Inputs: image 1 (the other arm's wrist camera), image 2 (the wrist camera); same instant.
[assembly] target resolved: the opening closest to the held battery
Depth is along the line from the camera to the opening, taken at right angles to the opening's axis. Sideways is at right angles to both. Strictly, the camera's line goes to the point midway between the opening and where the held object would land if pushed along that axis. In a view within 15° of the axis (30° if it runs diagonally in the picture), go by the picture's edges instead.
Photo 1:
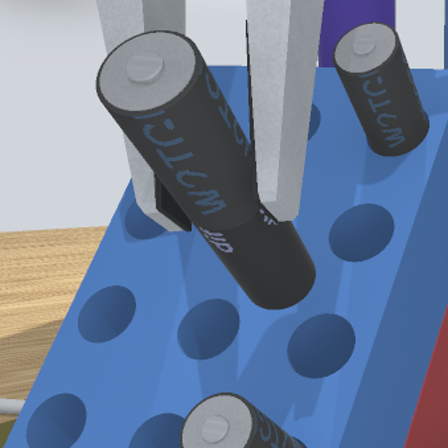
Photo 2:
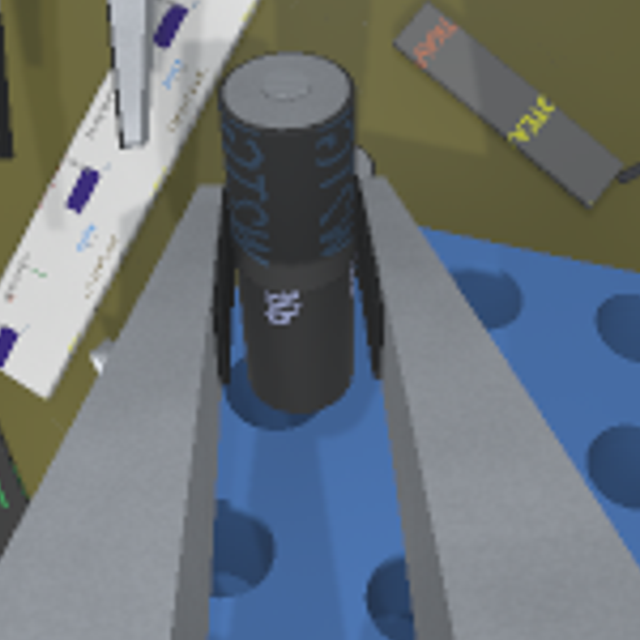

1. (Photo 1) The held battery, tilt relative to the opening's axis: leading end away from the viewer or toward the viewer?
Away
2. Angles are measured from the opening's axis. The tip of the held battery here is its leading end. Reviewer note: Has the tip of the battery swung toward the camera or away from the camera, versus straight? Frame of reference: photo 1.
The tip has swung 5° away from the camera.
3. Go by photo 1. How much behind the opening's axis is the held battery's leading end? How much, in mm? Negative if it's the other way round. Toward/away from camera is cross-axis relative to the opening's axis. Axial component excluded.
10.6
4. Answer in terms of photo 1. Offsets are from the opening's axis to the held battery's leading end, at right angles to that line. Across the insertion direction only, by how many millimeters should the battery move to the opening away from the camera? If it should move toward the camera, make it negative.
-10.6 mm
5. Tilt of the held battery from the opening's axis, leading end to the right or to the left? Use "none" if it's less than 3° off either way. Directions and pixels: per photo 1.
Left
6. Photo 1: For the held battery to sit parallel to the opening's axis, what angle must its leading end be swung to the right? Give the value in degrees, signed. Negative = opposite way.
4
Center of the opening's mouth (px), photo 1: [320, 345]
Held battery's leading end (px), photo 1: [280, 278]
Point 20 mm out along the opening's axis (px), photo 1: [291, 310]
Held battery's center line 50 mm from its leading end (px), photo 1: [197, 148]
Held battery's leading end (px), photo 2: [300, 372]
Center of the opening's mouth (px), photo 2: [274, 388]
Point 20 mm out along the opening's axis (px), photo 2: [280, 334]
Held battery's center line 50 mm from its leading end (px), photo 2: [291, 187]
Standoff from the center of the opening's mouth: 21.2 mm
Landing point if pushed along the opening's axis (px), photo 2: [292, 428]
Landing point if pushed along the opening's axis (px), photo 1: [311, 317]
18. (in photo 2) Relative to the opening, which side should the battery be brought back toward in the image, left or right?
Left
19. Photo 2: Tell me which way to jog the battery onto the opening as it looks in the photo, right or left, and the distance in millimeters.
Left, 5.0 millimeters
